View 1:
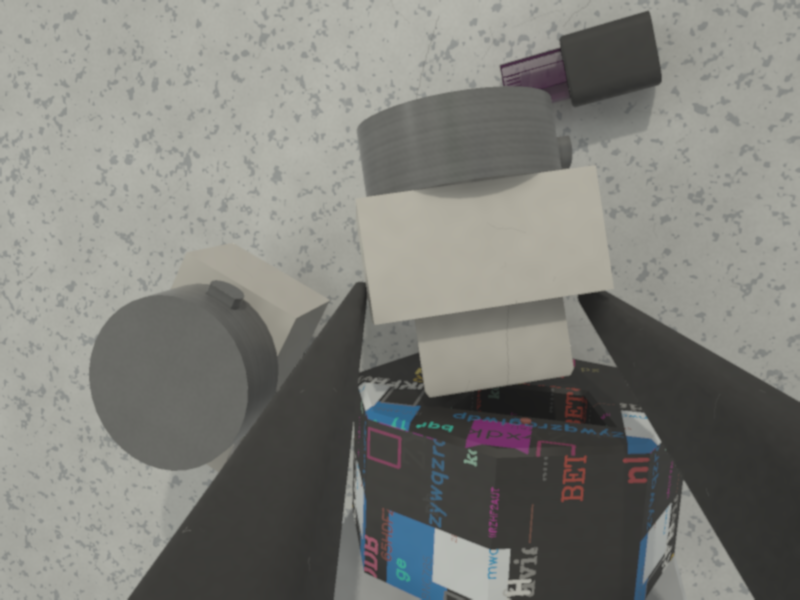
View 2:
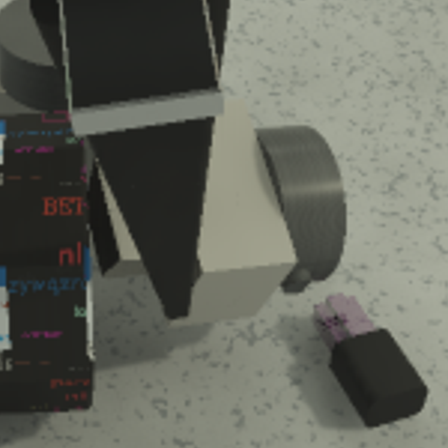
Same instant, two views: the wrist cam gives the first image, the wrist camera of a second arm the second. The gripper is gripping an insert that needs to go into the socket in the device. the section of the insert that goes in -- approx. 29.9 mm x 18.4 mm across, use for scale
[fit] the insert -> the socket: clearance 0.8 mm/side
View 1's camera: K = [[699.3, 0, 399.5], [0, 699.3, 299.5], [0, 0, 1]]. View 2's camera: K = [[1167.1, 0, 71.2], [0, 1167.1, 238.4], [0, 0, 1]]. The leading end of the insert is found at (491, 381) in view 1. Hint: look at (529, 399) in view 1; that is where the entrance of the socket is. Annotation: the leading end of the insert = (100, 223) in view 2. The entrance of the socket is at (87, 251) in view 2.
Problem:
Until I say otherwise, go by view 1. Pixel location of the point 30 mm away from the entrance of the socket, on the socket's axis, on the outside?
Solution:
(540, 258)
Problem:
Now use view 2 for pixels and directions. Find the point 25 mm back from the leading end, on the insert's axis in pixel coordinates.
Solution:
(195, 214)
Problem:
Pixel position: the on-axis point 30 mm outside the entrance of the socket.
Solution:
(211, 246)
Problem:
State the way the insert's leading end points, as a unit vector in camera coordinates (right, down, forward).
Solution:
[-0.96, 0.10, -0.26]
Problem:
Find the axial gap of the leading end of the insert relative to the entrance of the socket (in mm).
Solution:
3.6 mm
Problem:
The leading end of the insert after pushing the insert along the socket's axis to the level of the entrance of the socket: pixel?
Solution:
(85, 224)
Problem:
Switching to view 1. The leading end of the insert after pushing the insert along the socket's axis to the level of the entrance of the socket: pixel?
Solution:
(490, 397)
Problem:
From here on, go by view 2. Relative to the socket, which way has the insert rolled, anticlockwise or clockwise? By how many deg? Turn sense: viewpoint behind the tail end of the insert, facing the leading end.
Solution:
anticlockwise, 17.9°
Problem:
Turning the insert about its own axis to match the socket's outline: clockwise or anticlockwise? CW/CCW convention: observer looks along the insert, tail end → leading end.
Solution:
clockwise
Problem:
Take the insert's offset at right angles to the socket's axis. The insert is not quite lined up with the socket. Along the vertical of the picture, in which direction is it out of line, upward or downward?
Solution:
Upward
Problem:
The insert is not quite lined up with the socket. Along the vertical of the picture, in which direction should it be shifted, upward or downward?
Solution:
Downward
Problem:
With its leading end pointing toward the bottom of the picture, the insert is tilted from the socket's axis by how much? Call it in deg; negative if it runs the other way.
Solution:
3.3
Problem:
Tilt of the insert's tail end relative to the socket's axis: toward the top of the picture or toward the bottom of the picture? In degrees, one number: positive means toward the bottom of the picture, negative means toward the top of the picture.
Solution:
-3.3
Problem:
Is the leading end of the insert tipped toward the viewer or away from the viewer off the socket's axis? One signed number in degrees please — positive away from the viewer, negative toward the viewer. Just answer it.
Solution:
-14.6
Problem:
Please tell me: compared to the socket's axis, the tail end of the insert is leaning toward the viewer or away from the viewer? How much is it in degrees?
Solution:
away, 14.6°
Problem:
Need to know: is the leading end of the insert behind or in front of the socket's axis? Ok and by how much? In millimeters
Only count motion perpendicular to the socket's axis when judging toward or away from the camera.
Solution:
behind, 4.9 mm
